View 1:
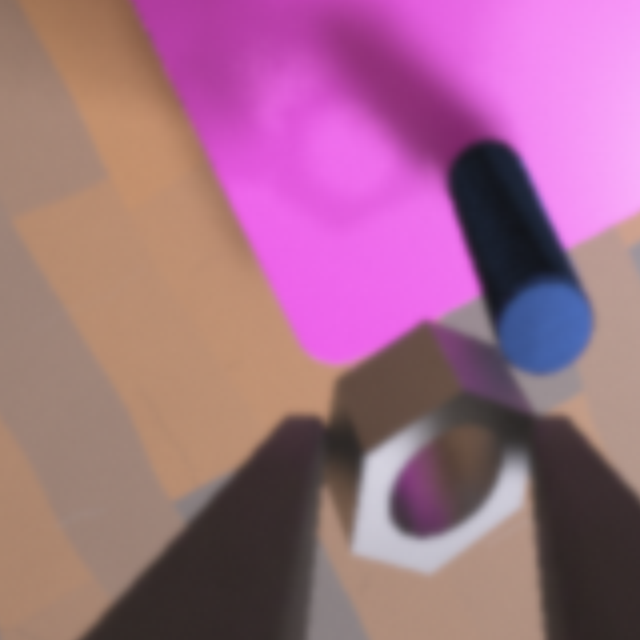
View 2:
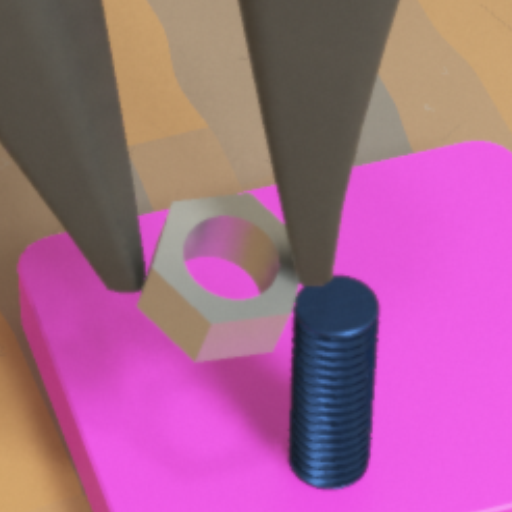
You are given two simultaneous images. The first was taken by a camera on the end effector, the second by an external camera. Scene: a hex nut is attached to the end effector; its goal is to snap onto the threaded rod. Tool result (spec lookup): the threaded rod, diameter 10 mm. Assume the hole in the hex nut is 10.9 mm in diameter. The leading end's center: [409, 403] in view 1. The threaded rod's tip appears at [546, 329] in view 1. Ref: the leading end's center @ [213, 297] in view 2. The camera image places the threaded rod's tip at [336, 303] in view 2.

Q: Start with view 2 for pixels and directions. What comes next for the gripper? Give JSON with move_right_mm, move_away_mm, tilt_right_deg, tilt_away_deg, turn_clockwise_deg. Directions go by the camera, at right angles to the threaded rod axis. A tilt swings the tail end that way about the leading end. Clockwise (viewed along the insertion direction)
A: {"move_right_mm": 13.9, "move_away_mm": 2.5, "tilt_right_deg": -13, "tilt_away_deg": 10, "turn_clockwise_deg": 0}
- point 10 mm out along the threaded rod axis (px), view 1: [575, 402]
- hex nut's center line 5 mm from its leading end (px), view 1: [430, 448]
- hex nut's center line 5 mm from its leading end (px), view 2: [223, 274]
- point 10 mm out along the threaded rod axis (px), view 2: [339, 241]
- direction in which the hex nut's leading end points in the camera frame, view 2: [-0.19, 0.46, 0.87]
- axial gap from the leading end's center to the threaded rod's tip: 3.1 mm
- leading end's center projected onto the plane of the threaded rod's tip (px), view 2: [213, 316]
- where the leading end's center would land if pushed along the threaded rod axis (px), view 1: [404, 380]

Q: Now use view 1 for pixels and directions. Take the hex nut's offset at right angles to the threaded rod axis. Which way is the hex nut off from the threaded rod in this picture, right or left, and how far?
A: Left, 14.1 mm
